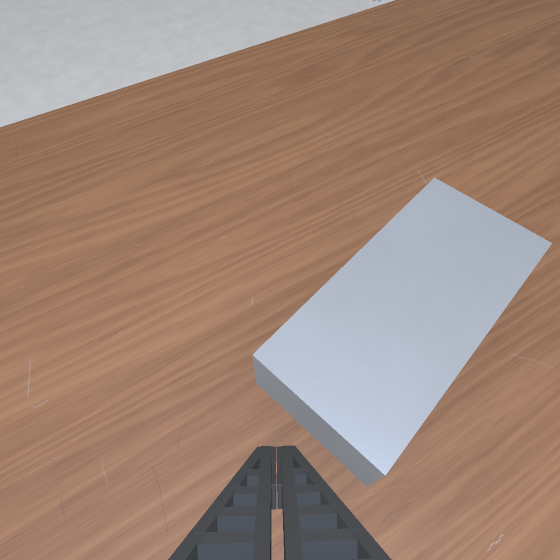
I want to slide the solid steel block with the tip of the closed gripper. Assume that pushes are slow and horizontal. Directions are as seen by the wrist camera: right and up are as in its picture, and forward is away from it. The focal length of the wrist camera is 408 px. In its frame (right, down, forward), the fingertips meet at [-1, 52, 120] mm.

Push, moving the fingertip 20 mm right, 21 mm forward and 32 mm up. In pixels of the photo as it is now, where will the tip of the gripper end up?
[335, 336]

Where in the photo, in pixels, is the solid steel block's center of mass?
[404, 312]

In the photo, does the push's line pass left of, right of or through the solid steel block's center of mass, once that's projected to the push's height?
Left of it

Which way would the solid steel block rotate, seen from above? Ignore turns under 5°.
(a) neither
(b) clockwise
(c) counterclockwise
b

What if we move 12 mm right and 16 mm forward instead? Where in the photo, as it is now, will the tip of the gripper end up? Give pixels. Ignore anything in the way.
[313, 436]

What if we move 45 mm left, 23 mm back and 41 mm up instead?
[85, 325]

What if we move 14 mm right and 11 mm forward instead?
[321, 442]
